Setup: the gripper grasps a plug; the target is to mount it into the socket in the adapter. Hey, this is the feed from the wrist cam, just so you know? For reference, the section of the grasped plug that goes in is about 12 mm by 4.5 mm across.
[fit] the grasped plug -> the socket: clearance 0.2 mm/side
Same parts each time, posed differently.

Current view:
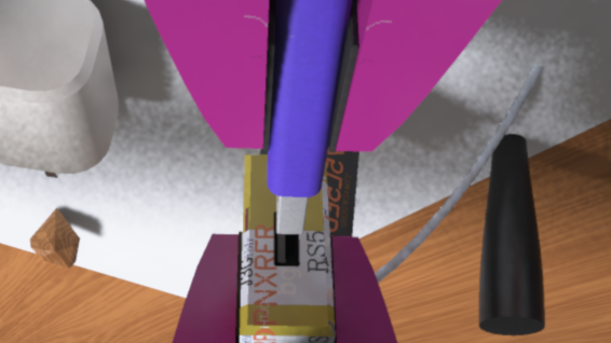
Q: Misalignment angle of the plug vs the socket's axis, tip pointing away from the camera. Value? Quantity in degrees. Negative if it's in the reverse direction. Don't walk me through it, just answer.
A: 0
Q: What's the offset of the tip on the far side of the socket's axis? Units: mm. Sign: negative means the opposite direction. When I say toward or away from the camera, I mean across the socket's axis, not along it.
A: 0.0
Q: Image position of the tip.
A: (289, 206)
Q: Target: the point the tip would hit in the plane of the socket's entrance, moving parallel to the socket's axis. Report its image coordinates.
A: (286, 238)

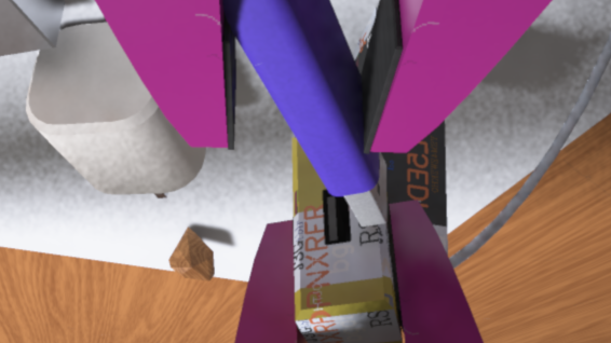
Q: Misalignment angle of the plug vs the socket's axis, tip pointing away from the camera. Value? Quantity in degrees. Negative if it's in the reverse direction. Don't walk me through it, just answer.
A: 1
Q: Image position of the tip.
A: (374, 195)
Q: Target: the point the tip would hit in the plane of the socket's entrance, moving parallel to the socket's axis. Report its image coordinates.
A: (376, 207)

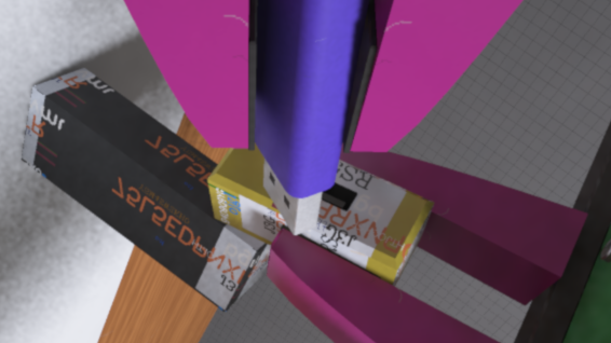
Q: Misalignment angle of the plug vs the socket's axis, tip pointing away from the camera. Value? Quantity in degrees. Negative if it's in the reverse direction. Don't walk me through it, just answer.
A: -5
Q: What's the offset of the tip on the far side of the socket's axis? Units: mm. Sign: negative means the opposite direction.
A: -9.4
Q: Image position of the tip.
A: (289, 206)
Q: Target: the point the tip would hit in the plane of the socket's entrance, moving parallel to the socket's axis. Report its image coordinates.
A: (289, 230)

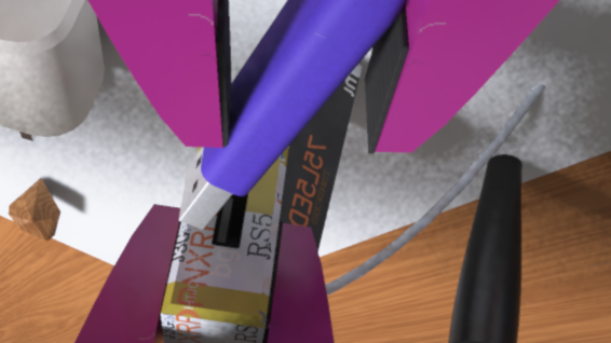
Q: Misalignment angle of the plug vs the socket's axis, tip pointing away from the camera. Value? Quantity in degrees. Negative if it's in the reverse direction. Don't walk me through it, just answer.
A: -2
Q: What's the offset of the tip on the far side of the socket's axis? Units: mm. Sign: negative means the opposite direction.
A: 1.4
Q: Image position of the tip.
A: (194, 198)
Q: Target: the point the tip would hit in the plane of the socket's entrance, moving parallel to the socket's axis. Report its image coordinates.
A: (194, 209)
